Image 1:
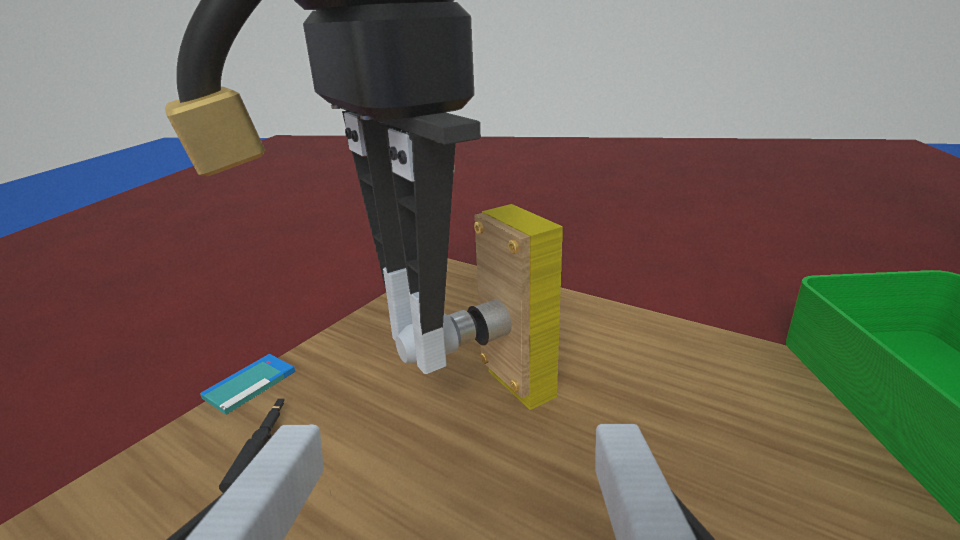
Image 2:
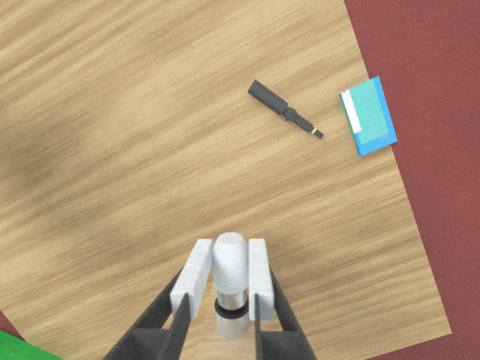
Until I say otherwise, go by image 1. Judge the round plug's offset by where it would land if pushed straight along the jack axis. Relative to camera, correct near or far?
Far
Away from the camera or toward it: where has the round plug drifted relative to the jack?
Toward it
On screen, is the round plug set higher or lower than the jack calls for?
higher
